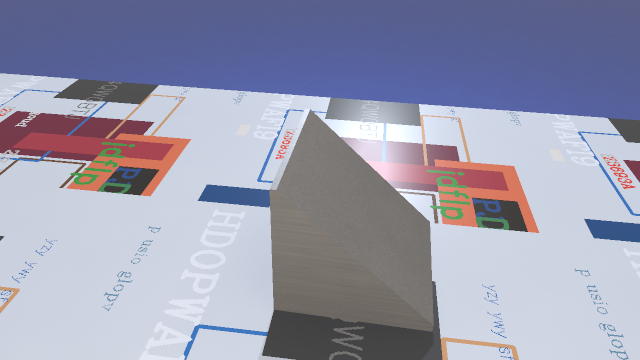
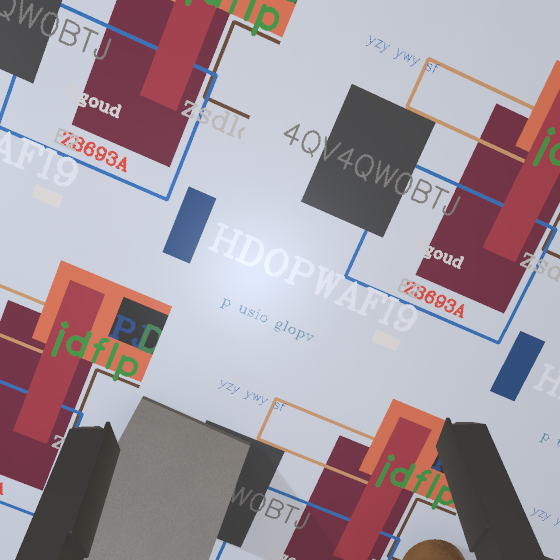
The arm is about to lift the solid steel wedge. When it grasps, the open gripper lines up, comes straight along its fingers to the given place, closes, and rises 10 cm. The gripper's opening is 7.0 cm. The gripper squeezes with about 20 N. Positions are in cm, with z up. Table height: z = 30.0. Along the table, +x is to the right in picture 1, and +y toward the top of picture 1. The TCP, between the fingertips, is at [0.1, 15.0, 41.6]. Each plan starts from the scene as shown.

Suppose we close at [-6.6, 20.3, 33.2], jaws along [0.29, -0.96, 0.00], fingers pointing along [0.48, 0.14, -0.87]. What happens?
The fingers miss it, and close on air.

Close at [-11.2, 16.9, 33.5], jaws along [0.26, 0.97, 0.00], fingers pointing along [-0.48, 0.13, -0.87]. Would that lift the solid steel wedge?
No.

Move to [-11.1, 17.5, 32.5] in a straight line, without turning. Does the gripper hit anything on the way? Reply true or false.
true
